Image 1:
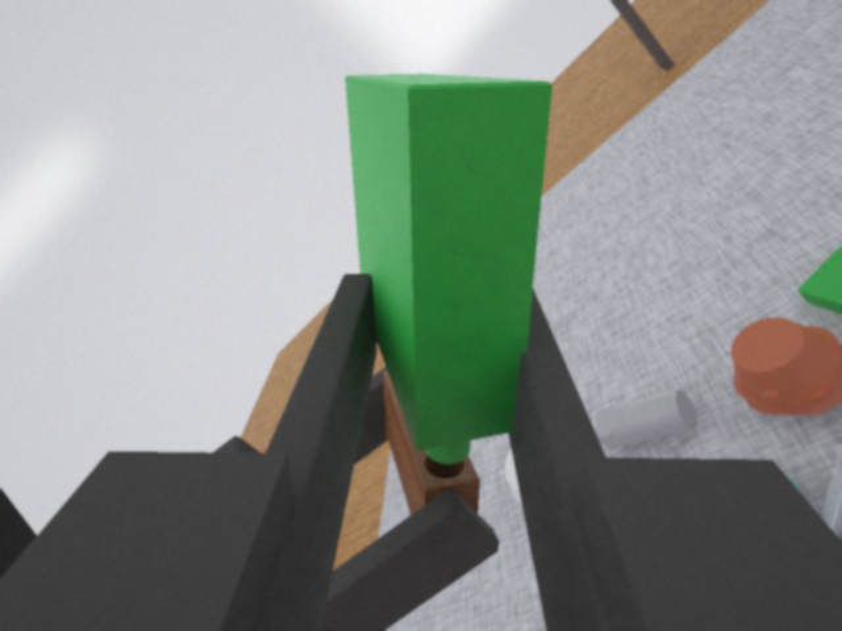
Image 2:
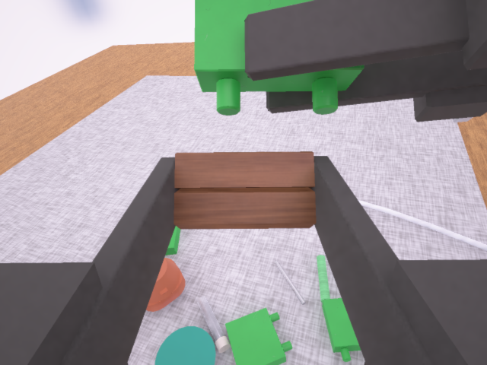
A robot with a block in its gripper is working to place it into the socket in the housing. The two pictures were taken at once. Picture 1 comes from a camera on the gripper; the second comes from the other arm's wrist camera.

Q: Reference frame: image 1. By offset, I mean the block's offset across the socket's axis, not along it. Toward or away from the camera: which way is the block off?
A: Toward the camera
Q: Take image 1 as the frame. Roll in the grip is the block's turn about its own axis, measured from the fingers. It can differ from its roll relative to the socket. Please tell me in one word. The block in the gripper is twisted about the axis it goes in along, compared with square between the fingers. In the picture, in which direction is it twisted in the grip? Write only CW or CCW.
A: CCW
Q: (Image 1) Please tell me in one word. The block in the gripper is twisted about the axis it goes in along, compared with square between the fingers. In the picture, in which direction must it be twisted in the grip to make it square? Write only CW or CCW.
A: CW
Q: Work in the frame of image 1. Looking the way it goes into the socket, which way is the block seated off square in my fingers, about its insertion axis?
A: Counterclockwise
